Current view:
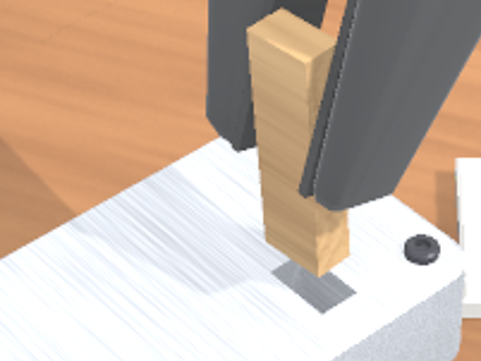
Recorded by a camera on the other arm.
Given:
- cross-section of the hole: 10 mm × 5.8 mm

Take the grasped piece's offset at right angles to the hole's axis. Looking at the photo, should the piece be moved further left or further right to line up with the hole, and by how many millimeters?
Further right, 0.7 mm

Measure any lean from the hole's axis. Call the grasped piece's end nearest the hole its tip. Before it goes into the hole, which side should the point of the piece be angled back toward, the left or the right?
It should be angled back toward the left.

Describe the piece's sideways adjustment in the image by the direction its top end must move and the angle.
Right, 2°

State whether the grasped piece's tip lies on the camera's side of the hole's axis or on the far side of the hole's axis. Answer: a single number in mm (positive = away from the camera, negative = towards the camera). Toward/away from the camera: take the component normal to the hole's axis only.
2.4
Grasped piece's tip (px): [307, 248]
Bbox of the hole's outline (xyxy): [269, 251, 357, 314]
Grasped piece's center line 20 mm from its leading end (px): [299, 125]
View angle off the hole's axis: 45°
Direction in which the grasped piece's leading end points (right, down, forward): [0.08, 0.72, 0.69]
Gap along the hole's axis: 3.6 mm
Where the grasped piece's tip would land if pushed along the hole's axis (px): [307, 269]
